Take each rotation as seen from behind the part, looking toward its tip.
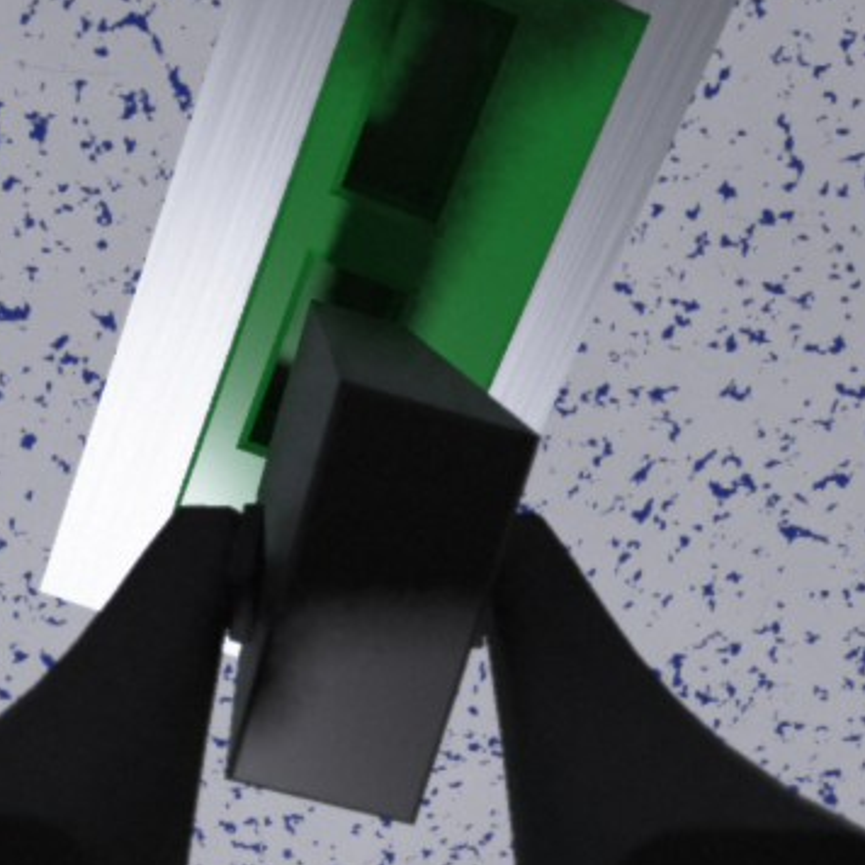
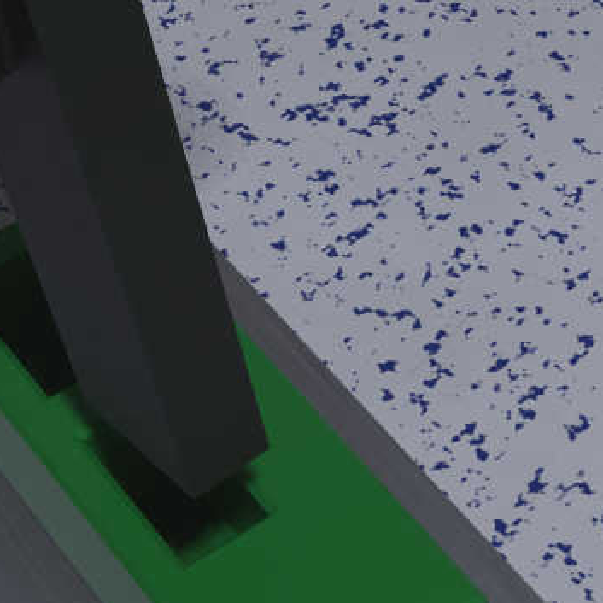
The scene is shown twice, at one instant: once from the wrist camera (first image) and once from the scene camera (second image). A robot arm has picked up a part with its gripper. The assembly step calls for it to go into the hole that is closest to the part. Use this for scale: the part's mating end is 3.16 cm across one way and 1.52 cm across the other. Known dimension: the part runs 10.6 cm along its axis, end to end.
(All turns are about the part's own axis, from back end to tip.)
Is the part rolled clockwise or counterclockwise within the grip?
Clockwise
